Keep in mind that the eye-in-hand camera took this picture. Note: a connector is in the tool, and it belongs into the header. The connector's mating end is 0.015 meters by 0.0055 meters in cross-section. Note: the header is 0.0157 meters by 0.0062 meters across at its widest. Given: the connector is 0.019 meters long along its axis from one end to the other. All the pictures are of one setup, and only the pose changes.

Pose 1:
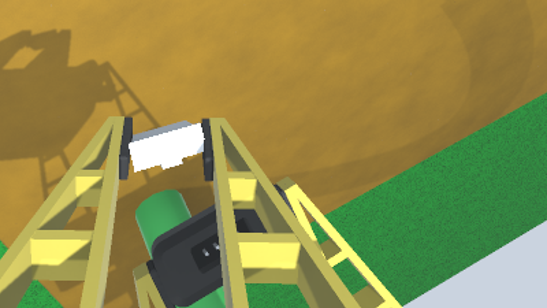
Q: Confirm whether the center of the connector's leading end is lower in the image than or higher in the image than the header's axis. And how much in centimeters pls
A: 2.4 cm higher
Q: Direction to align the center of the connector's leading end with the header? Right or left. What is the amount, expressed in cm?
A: 1.5 cm right
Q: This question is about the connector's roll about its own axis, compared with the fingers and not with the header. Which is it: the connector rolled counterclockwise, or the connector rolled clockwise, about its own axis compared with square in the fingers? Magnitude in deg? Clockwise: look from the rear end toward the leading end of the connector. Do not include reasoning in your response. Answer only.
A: 16° counterclockwise
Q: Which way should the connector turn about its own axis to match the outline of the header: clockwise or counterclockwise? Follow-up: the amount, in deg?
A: 12° counterclockwise
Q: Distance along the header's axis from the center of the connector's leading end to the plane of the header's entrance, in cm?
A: Can't tell exactly when looking along the axis: roughly 0 to 0.5 cm. A look from the side would settle it.

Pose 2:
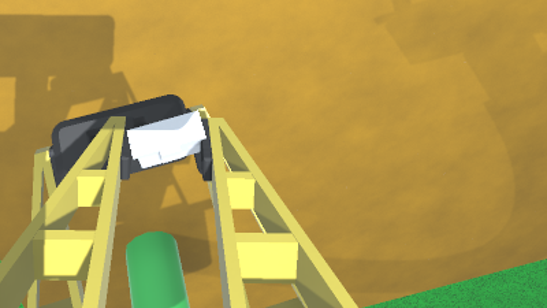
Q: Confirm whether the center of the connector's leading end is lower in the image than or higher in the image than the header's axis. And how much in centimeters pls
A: 0.4 cm lower
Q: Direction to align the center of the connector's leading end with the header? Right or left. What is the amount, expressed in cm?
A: 1.3 cm left
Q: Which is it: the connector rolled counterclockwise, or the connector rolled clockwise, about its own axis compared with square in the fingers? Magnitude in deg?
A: 16° counterclockwise
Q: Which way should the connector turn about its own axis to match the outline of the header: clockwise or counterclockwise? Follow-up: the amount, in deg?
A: 1° clockwise
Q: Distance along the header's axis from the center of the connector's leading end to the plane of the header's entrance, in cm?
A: Can't tell exactly when looking along the axis: roughly 0 to 0.6 cm. A look from the side would settle it.

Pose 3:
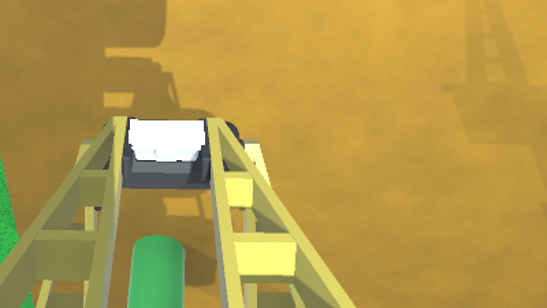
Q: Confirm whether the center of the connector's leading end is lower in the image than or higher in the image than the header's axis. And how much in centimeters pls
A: 0.0 cm
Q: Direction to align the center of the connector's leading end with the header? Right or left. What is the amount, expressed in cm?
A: 0.0 cm
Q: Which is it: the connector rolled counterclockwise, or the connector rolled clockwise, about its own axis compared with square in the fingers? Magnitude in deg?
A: 0°
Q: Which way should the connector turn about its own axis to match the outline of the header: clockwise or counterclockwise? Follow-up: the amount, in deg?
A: 0°
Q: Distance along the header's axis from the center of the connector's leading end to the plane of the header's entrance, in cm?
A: Can't tell exactly when looking along the axis: roughly 0 to 0.4 cm. A look from the side would settle it.

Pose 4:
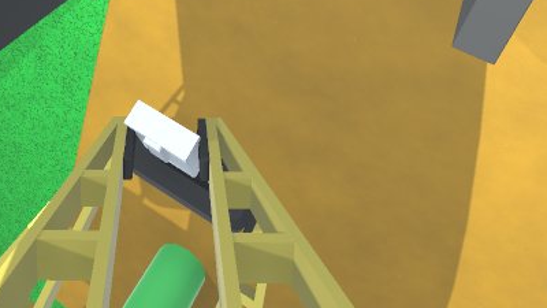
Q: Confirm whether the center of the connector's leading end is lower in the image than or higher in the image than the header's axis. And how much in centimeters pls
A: 0.2 cm higher
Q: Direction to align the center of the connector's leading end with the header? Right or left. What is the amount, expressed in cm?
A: 0.4 cm right
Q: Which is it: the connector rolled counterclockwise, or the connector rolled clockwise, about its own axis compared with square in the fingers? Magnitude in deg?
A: 32° clockwise
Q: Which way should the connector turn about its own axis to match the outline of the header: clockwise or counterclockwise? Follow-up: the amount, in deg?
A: 2° counterclockwise
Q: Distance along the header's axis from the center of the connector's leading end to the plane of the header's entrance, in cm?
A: Can't tell exactly when looking along the axis: roughly 0 to 0.8 cm. A look from the side would settle it.

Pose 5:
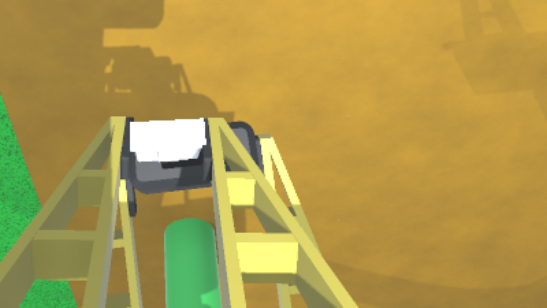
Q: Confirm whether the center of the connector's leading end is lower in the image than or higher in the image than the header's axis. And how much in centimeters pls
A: 0.0 cm
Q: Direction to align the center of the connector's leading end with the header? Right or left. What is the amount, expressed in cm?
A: 0.5 cm right
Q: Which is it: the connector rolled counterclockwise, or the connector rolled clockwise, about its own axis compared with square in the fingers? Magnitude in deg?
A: 4° counterclockwise
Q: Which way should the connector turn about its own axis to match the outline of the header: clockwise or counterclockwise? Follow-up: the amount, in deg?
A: 3° counterclockwise
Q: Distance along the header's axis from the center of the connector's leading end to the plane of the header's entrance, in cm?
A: Can't tell exactly when looking along the axis: roughly 0.1 to 1.9 cm. A look from the side would settle it.

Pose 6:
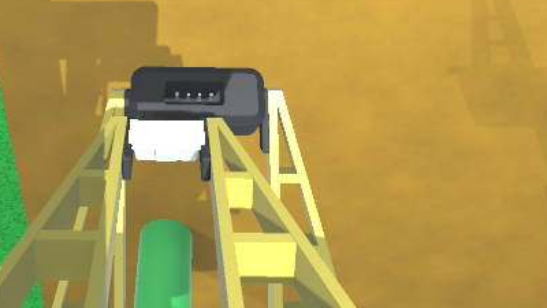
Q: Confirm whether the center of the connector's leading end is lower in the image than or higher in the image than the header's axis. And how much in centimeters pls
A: 1.4 cm lower
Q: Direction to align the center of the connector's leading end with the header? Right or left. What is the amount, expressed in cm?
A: 0.7 cm right
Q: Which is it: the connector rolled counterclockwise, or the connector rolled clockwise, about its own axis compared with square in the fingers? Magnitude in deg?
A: 0°
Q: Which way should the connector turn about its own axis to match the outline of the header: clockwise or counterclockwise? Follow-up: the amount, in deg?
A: 0°
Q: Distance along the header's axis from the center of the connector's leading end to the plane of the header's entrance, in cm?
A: Can't tell exactly when looking along the axis: roughly 0 to 0.4 cm. A look from the side would settle it.

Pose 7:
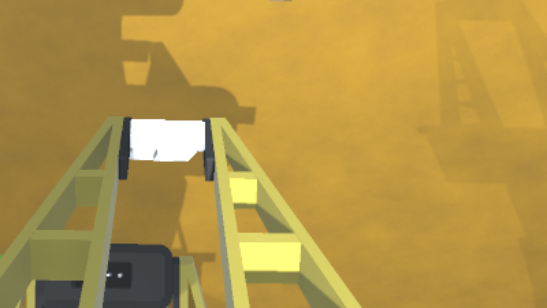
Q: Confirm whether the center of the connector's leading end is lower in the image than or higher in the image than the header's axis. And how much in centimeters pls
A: 2.8 cm higher
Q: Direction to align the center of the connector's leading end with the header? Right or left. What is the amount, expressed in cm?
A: 1.5 cm left
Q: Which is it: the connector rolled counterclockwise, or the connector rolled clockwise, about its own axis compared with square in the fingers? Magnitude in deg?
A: 0°
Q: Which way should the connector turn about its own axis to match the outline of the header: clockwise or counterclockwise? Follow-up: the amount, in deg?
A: 0°
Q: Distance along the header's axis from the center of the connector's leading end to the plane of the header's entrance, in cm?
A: Can't tell exactly when looking along the axis: roughly 0.9 to 2.8 cm. A look from the side would settle it.

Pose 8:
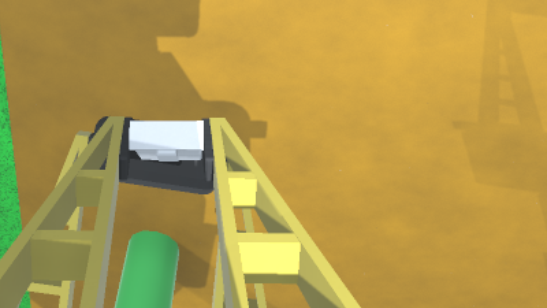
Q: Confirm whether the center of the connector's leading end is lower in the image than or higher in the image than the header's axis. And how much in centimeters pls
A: 0.1 cm lower
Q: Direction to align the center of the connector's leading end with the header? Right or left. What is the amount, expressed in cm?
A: 0.5 cm left
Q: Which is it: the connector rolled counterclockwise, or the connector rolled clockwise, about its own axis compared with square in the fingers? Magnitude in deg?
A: 0°
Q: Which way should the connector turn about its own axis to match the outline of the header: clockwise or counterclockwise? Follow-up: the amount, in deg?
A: 7° clockwise
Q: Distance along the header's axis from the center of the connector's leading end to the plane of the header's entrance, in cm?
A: Can't tell exactly when looking along the axis: roughly 0 to 1.5 cm. A look from the side would settle it.
